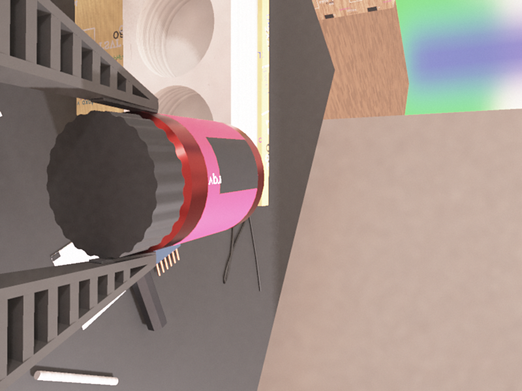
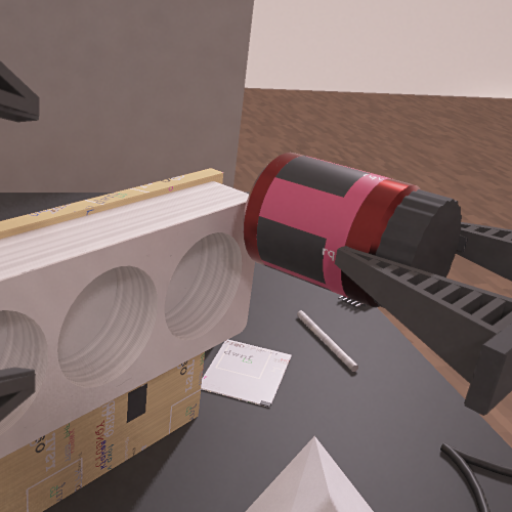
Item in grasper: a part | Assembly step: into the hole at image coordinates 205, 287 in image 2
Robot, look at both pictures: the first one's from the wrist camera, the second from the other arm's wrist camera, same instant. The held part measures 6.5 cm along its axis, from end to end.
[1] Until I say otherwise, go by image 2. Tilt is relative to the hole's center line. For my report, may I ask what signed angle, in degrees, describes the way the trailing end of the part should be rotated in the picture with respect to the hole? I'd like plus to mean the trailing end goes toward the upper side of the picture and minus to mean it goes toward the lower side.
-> -2°

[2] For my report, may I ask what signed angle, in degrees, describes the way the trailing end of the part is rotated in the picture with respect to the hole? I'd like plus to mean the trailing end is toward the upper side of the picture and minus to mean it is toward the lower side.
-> +2°

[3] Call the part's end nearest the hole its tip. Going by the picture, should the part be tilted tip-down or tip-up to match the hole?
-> tip-up

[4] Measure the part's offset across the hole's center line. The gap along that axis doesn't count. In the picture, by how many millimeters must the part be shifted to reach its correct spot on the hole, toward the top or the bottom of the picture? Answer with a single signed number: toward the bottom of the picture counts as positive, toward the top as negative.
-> +39.0 mm

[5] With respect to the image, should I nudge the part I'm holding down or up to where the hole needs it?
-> down

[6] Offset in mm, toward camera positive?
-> -1.7 mm
